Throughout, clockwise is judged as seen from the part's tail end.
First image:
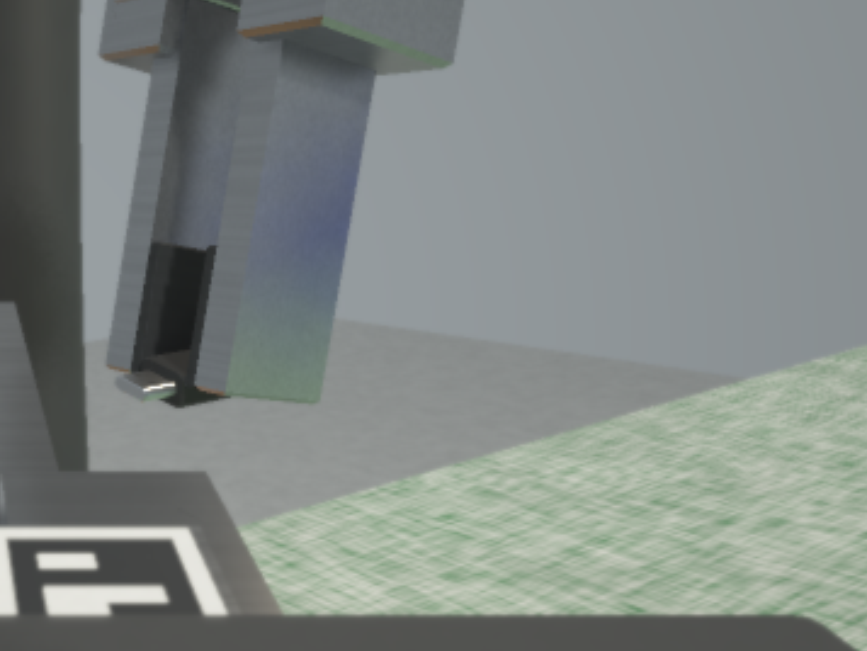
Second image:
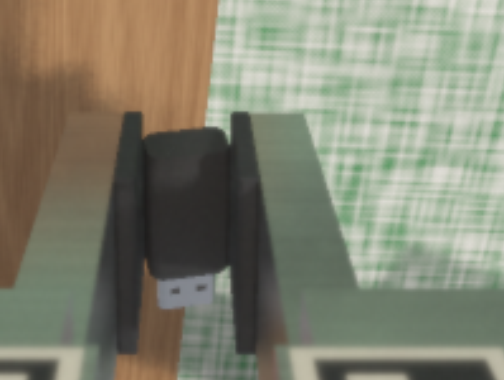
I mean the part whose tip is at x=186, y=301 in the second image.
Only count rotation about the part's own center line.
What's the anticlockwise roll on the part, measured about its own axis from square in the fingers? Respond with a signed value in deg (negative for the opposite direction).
+11
